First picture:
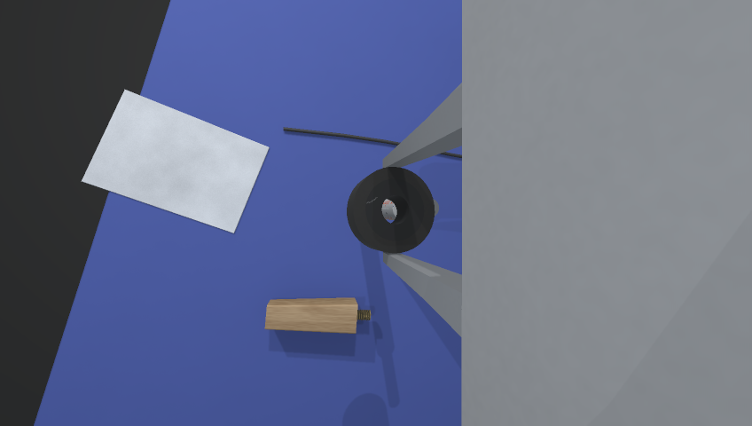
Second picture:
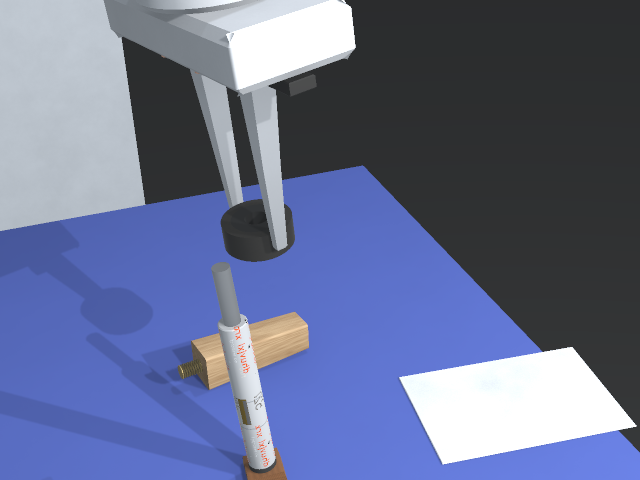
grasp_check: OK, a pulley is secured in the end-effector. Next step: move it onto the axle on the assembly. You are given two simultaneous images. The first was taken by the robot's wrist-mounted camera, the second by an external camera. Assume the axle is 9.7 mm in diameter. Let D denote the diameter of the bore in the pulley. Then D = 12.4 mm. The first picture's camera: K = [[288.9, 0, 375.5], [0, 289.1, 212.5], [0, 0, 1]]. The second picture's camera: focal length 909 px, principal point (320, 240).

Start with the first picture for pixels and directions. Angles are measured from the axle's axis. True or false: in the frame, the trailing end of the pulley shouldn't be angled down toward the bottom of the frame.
False

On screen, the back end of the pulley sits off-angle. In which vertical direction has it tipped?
Up

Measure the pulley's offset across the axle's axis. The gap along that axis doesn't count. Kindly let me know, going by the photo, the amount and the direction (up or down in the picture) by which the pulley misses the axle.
Down, 2 mm

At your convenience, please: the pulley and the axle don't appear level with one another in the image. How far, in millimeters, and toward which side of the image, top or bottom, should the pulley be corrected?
Toward the top, 2 mm

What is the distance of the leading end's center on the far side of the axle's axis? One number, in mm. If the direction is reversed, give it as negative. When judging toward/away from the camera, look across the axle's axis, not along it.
-26

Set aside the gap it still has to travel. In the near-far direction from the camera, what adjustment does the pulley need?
Move it farther from the camera.
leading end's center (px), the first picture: (384, 211)
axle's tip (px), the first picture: (430, 207)
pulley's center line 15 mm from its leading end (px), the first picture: (395, 209)
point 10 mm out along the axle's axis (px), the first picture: (440, 207)
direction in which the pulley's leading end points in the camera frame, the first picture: [-0.28, 0.06, 0.96]
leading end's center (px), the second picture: (260, 242)
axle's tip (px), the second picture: (220, 267)
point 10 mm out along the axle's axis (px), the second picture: (216, 250)
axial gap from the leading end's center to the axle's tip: 3 mm
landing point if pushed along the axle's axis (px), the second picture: (260, 246)
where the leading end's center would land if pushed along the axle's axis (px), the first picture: (382, 211)

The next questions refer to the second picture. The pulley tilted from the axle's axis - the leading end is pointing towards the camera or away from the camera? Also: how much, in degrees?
away, 3°

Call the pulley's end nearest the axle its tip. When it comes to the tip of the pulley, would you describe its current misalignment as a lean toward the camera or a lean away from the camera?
Away
